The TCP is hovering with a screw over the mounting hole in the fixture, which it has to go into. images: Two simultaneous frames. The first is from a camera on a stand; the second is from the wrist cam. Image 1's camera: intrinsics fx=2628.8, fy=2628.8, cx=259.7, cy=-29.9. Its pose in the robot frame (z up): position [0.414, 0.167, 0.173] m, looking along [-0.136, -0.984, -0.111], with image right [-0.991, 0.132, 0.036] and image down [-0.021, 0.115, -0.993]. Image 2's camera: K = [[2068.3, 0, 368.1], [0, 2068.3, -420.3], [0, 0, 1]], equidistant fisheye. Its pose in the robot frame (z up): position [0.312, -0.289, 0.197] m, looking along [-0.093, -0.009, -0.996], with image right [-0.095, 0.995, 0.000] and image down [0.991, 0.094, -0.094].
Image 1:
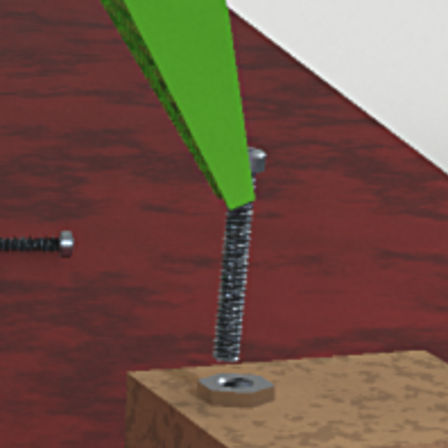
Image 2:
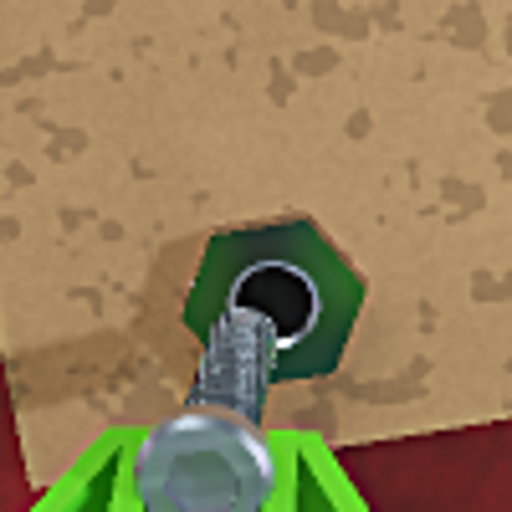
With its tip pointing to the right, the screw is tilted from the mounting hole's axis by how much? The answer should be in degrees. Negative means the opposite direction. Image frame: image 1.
-3
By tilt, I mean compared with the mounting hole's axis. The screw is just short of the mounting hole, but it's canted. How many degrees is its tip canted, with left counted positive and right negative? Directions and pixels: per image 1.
+3°
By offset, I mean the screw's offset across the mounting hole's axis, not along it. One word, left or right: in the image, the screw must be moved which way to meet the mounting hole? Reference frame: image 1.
right
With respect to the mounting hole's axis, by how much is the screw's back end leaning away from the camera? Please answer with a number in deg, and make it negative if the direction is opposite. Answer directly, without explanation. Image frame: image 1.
1
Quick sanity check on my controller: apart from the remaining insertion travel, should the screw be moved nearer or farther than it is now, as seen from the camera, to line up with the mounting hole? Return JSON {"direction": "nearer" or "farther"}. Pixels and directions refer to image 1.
{"direction": "nearer"}
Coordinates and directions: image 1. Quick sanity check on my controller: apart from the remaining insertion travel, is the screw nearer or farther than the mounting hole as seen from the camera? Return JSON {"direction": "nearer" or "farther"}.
{"direction": "farther"}
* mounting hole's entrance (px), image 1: (236, 382)
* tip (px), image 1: (225, 358)
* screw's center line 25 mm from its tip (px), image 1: (238, 223)
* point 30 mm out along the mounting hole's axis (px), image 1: (242, 219)
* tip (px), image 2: (244, 339)
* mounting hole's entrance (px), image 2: (273, 304)
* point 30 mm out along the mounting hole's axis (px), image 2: (251, 427)
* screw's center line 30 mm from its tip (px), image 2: (213, 445)
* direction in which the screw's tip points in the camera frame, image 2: [0.00, 0.15, 0.99]
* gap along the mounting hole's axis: 4.0 mm
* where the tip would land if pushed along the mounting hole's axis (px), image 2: (247, 325)
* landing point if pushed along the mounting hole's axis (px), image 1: (225, 380)
